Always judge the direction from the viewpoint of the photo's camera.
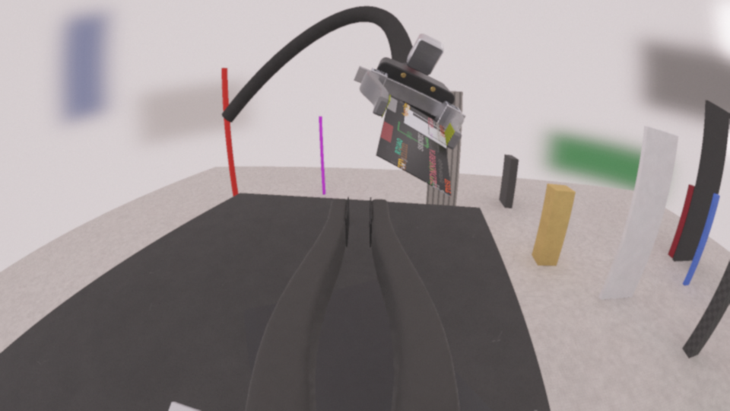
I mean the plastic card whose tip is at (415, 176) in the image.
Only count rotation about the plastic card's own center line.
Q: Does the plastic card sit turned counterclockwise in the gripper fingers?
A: No
